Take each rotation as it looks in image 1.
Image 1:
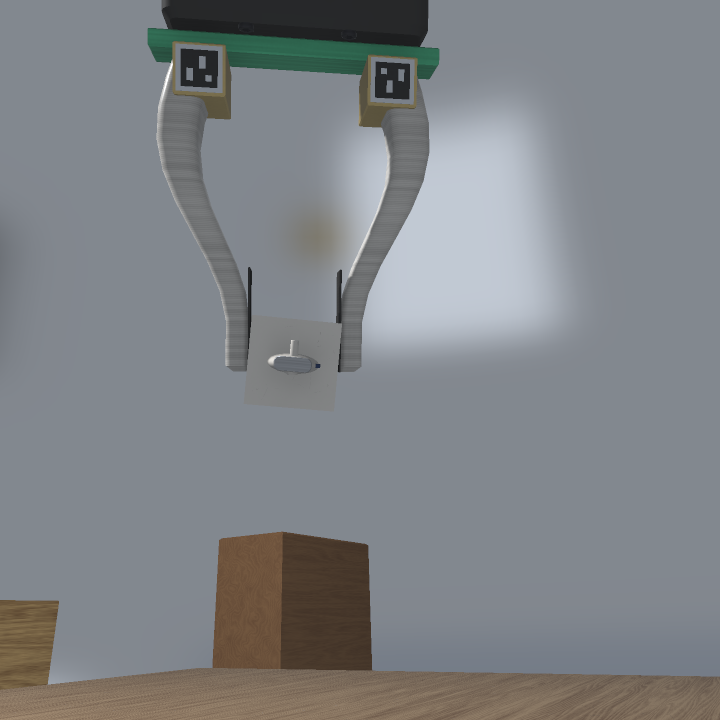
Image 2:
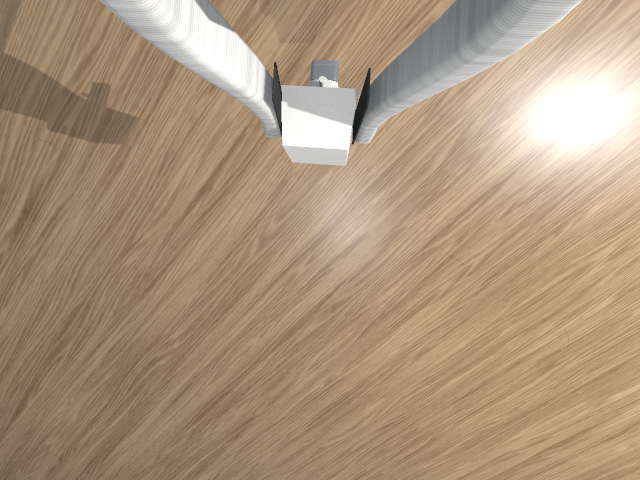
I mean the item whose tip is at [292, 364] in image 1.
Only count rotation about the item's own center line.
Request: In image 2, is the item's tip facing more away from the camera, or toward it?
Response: Away
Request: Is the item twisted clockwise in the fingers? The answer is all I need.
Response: Yes
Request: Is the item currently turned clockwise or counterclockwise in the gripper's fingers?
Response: Clockwise
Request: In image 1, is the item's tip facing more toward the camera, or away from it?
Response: Toward
